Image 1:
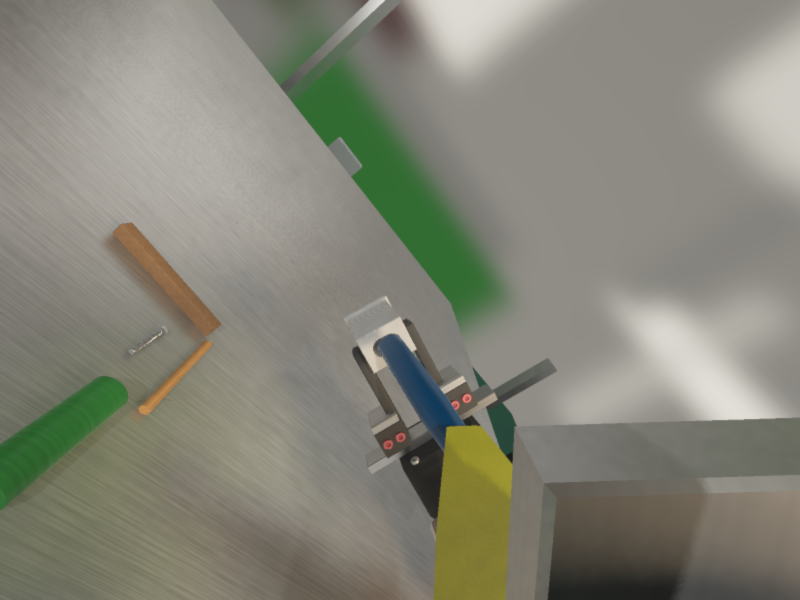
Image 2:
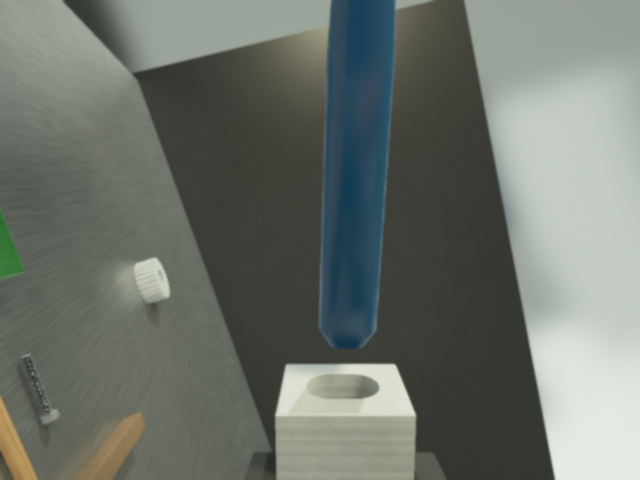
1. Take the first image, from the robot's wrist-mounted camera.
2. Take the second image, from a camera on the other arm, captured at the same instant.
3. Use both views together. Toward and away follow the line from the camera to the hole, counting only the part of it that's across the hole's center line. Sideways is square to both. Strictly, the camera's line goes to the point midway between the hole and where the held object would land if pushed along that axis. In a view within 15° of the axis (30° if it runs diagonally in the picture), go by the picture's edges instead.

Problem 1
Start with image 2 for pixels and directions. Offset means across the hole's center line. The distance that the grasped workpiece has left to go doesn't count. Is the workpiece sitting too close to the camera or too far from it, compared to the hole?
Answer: Too far
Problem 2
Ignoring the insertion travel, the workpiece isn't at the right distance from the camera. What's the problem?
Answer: It's too far from the camera.
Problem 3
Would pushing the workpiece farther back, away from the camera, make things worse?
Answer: Yes
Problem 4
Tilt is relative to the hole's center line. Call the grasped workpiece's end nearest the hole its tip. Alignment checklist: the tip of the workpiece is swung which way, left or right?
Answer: left
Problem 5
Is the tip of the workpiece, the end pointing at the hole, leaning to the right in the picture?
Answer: No
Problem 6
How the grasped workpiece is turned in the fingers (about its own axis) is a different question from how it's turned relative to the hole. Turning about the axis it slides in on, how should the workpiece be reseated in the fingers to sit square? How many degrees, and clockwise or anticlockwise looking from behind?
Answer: 29 degrees clockwise
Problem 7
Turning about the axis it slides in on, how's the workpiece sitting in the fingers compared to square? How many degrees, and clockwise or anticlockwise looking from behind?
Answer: 29 degrees anticlockwise
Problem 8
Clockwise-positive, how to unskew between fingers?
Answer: +29°
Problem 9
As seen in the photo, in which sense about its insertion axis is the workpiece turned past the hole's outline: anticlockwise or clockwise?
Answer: anticlockwise
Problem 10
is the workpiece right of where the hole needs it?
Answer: yes
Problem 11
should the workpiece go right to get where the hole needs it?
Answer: no
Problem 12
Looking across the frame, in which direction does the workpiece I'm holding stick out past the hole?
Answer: To the right.
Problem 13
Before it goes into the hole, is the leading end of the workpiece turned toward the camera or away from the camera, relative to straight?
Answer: away
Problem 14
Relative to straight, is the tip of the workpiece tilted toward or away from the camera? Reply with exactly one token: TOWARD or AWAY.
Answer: AWAY
